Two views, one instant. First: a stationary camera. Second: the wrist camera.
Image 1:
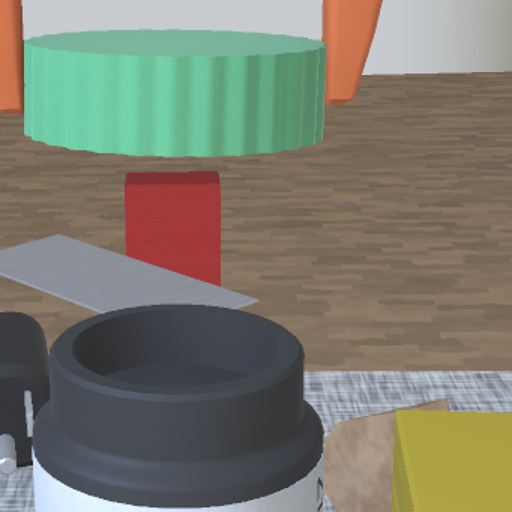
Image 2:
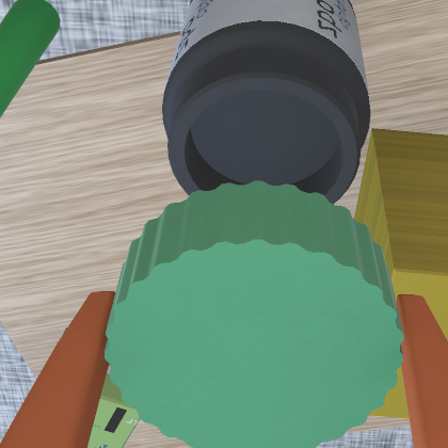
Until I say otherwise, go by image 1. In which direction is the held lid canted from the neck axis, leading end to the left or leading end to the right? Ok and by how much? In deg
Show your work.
Leading end at [172, 132]
10 mm back along its center line: [173, 79]
If it were straight, that would be at [171, 79]
The difference has a component of 1.9 px to the right
At about 5.38 px/mm, that's 1.9 / 5.38 = 0.4 mm
Its back end leans asin(0.4 / 10) = 2° that way, so its leading end points to the left
Answer: 2° left

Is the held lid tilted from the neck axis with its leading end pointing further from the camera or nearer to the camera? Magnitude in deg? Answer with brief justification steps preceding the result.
If it were straight, the held lid would be seen about 77° from end-on
It's seen about 81° from end-on
Its back end leans 81 - 77 = 4° further from the camera, so its leading end points nearer to the camera
Answer: 4° nearer

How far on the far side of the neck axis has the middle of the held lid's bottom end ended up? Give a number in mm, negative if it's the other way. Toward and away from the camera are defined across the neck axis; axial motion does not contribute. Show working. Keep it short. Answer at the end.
Image 1: leading end at [172, 132], neck at [175, 345]
Image 2: leading end at [255, 292], neck at [263, 156]
Let g be the gap along the axis, d the offset away from image 1's camera, and s the offset to the right in image 1
s ≈ -0.1 mm
In image 1 it looks 40.1 mm out along the axis: 0.93 g + 0.37 d = 40.1
In image 2 it looks 28.0 mm out along the axis: 0.62 g - 0.79 d - 0.02 s = 28.0
Solving: g = 43.6 mm, d = -1.2 mm
Answer: -1.2

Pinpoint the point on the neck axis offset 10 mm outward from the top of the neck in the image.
[174, 298]

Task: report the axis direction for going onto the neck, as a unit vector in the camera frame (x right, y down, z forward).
[0.04, 0.96, 0.29]

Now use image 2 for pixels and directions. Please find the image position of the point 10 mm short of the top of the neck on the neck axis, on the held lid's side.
[262, 181]

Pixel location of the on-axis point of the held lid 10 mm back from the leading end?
[254, 329]

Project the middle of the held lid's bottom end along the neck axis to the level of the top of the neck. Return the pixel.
[263, 160]

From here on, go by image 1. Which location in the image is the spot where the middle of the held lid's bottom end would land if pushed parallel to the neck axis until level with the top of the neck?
[174, 348]

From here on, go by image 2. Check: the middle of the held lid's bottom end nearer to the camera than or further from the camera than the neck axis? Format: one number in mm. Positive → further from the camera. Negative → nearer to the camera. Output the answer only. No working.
+1.3
